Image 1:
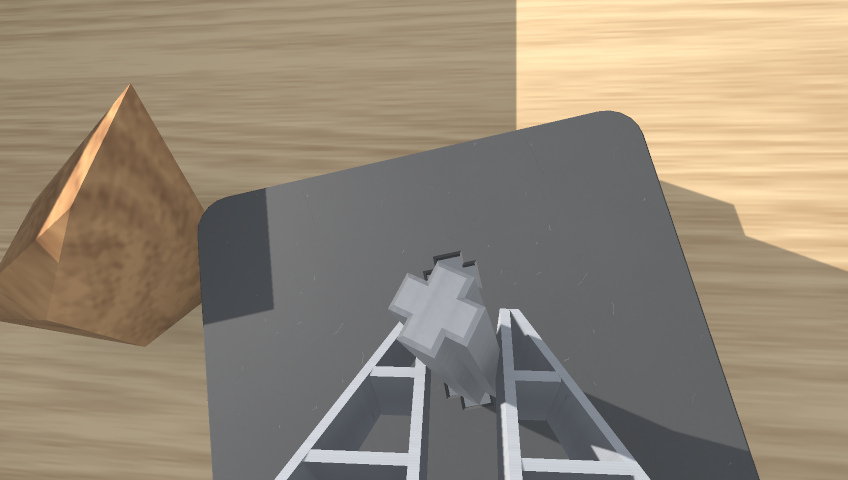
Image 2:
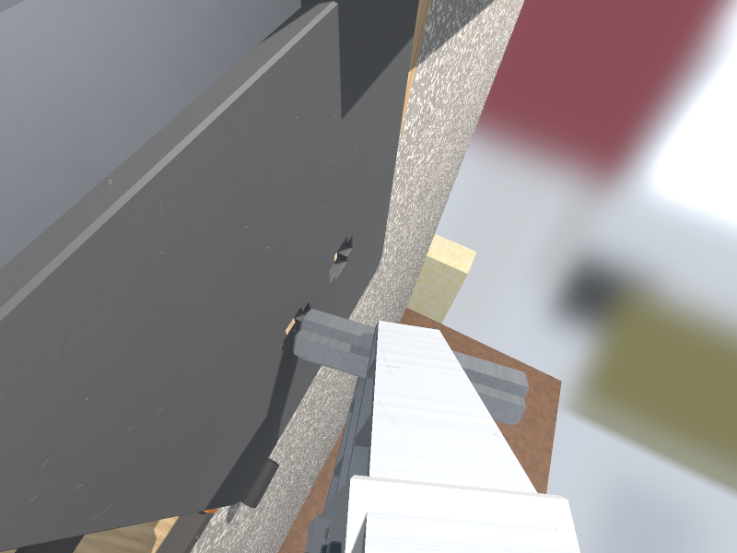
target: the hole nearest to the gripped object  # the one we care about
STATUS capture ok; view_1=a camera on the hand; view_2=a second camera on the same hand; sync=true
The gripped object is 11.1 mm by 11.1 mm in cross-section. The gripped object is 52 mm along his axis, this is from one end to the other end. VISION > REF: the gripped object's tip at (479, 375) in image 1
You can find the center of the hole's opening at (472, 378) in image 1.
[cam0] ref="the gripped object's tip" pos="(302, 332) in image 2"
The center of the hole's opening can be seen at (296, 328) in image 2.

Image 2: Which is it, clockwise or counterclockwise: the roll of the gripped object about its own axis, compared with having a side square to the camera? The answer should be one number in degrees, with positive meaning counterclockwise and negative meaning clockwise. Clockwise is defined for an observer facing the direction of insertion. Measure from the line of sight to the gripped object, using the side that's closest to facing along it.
36
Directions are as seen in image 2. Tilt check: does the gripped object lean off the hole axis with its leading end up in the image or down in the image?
down
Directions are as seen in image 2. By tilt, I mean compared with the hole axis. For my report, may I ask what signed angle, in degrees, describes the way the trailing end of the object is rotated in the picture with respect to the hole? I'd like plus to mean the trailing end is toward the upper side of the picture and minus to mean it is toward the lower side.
+10°
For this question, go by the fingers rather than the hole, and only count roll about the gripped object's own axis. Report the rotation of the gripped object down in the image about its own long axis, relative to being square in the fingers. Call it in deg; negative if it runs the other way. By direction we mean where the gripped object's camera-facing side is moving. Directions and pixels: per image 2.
-26
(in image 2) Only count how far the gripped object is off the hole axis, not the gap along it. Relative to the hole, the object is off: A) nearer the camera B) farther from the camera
B
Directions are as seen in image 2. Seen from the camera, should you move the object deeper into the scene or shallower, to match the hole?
Shallower
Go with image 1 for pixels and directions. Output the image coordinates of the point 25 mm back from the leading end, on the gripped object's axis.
(464, 351)
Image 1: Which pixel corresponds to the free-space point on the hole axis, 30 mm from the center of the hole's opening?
(464, 378)
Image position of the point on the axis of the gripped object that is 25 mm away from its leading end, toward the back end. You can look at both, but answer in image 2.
(401, 362)
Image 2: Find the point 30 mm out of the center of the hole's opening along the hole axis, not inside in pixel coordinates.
(410, 387)
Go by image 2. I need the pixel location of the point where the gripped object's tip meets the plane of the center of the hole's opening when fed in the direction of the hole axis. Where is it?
(298, 330)
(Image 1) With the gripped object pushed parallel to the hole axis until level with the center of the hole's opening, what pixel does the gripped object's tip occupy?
(479, 375)
